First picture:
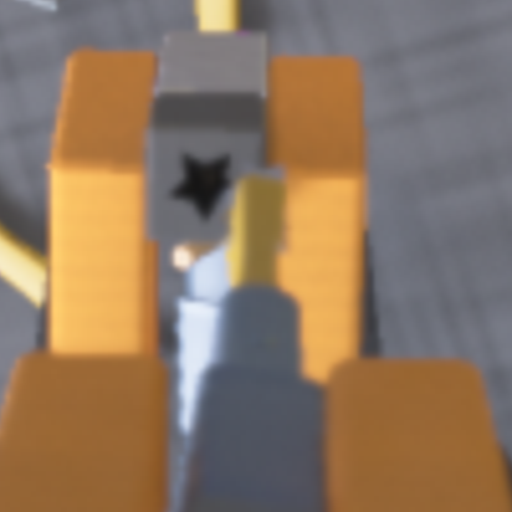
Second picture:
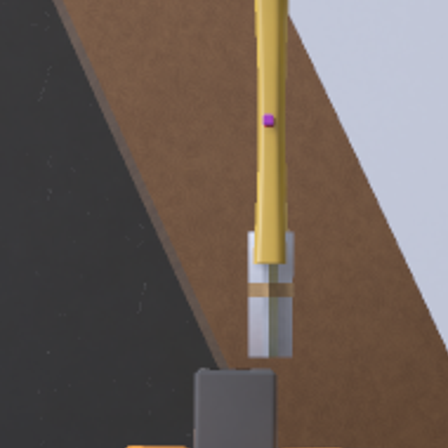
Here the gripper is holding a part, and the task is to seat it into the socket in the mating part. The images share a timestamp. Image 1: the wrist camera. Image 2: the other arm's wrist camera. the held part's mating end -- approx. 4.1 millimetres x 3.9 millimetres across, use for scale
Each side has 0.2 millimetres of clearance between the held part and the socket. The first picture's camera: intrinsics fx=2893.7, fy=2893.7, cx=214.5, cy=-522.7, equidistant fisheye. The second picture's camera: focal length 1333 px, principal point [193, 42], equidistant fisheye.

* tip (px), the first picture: [258, 188]
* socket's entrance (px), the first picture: [205, 184]
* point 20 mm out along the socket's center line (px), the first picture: [197, 272]
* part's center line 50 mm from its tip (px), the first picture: [247, 461]
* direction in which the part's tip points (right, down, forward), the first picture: [0.02, -0.01, 1.00]
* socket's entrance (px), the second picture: [235, 369]
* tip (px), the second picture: [271, 357]
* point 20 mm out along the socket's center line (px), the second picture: [237, 155]
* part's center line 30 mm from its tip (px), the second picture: [271, 39]
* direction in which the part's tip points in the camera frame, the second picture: [-0.01, 0.98, -0.22]
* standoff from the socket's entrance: 1.2 mm
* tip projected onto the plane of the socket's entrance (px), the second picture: [271, 369]
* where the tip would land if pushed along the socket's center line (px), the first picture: [258, 183]
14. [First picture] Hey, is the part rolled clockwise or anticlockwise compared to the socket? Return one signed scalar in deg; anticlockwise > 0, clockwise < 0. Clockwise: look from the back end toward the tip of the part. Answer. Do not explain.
-8
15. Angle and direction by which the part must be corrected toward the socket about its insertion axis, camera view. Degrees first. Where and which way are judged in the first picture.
8° counterclockwise
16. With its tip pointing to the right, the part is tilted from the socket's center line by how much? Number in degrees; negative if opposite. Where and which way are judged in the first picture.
0
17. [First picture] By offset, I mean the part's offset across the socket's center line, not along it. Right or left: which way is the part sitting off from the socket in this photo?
right
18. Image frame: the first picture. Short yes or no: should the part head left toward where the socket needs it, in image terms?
Yes
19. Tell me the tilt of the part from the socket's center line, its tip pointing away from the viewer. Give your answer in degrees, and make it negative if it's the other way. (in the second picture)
0
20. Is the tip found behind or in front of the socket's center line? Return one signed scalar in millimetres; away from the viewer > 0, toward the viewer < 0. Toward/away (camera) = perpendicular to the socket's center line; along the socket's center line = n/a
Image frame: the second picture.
0.2
